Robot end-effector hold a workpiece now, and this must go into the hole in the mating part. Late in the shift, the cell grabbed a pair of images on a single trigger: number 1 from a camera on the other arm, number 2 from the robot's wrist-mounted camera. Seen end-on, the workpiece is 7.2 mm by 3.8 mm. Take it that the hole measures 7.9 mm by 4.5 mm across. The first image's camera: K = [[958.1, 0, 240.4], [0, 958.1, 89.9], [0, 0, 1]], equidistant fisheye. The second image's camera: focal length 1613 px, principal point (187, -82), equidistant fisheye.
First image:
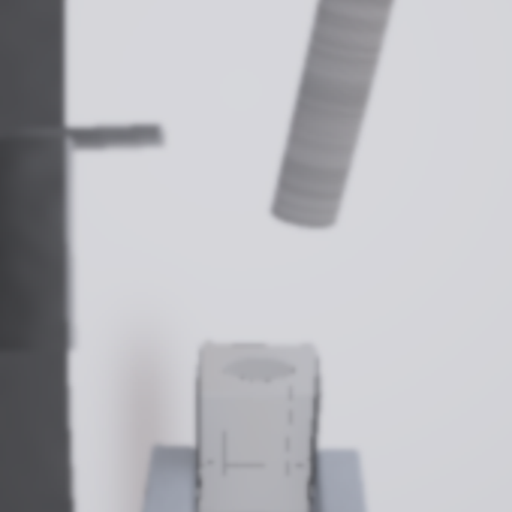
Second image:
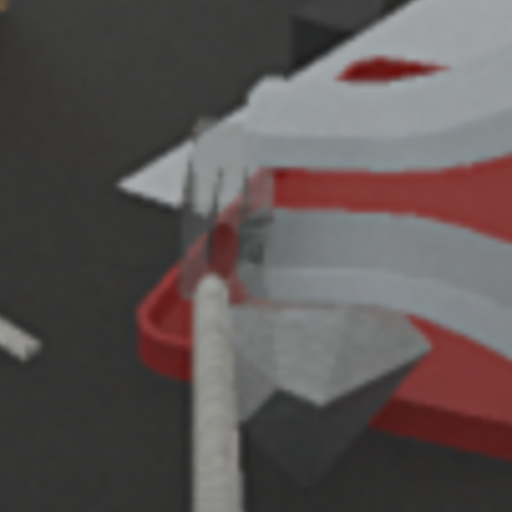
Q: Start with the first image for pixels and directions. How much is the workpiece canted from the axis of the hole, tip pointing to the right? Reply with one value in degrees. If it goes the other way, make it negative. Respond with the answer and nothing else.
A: -9.5
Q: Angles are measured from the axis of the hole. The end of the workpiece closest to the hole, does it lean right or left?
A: It leans left.
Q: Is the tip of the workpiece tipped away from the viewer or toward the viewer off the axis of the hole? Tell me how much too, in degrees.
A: 4.8° away
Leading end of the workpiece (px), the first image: (302, 220)
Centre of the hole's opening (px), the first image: (258, 367)
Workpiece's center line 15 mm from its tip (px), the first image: (333, 93)
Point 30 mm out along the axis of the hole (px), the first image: (266, 126)
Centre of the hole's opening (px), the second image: (222, 252)
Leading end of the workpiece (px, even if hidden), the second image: (211, 304)
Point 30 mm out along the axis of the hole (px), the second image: (202, 387)
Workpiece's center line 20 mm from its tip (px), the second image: (214, 377)
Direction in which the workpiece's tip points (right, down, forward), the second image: [0.00, -0.13, 0.99]
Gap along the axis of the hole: 19.4 mm
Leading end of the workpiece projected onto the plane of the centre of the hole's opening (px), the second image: (224, 222)
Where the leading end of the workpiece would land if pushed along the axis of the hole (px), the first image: (294, 369)
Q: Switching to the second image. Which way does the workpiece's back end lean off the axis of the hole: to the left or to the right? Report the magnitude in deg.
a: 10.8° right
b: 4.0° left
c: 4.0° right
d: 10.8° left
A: c
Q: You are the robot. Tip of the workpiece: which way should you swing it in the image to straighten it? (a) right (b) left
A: a
